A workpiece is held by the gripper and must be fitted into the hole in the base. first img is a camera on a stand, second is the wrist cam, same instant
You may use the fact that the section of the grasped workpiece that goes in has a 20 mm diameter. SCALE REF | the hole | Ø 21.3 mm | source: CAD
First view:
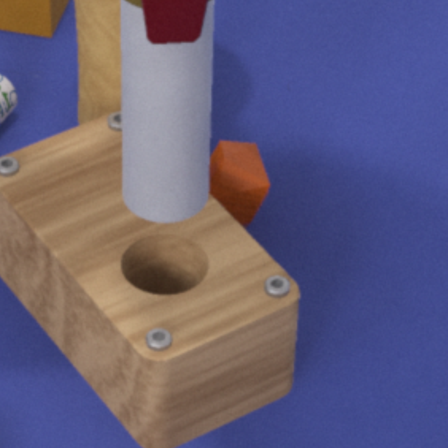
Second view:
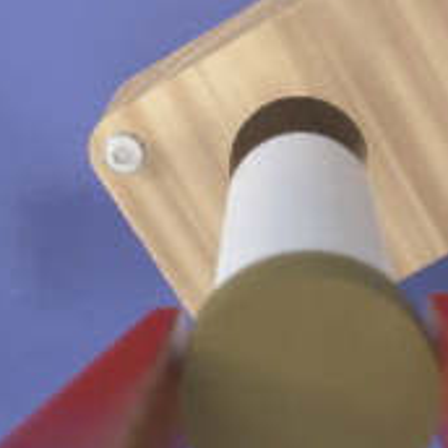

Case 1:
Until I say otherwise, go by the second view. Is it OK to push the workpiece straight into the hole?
Yes. It's lined up and straight, so slide it straight in.
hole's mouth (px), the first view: (164, 264)
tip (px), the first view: (165, 196)
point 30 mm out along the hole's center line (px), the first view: (165, 170)
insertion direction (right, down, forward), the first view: [0.02, 0.70, 0.72]
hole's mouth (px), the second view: (299, 167)
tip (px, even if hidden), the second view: (301, 204)
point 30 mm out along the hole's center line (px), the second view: (302, 220)
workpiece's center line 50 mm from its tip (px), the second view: (307, 326)
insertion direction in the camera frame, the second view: [-0.05, -0.42, 0.91]
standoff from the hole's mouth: 22.0 mm
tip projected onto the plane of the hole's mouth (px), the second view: (299, 167)
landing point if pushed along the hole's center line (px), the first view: (164, 264)
